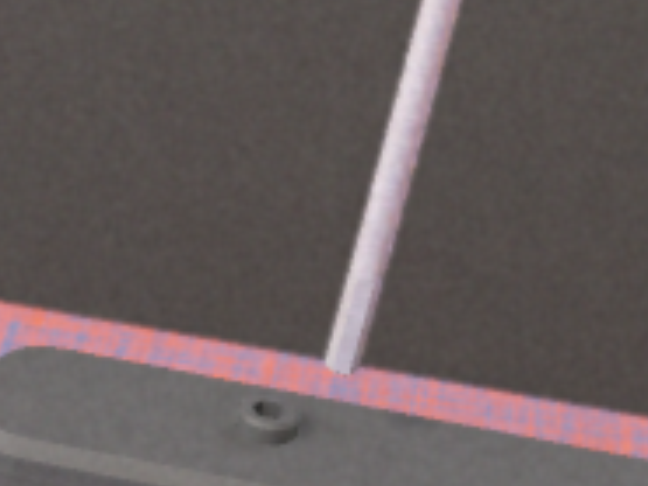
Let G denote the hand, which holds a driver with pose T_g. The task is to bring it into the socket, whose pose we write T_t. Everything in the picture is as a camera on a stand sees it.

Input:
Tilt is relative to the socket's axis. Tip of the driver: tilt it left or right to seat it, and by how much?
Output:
Right by 5°
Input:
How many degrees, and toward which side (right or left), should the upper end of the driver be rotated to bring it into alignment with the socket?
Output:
5° to the left
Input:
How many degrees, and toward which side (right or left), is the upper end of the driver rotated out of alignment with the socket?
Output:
5° to the right
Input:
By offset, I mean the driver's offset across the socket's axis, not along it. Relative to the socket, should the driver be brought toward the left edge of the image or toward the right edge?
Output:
It should be brought toward the left edge.
